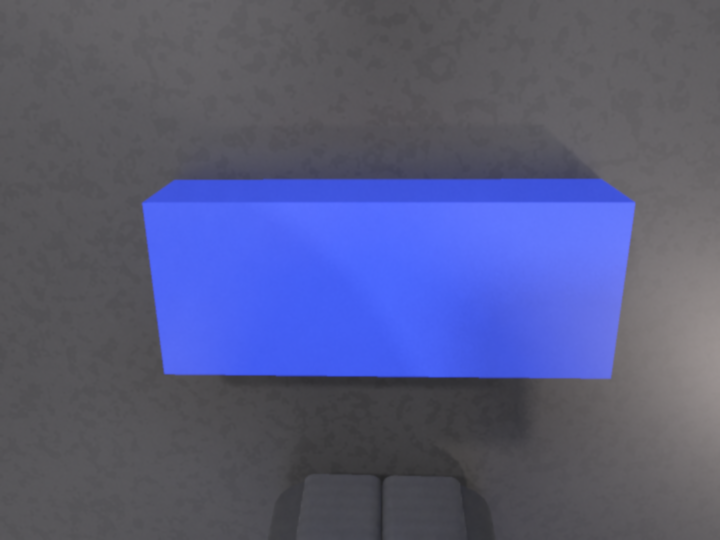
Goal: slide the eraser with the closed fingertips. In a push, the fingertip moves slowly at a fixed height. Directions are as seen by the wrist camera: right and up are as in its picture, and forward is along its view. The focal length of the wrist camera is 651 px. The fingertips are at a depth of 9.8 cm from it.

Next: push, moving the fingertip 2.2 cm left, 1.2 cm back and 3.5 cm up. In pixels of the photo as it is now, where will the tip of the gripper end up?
(220, 296)

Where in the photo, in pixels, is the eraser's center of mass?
(384, 275)

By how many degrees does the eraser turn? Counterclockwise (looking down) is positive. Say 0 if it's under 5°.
-31

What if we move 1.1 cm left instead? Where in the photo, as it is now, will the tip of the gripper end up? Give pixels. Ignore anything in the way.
(309, 531)
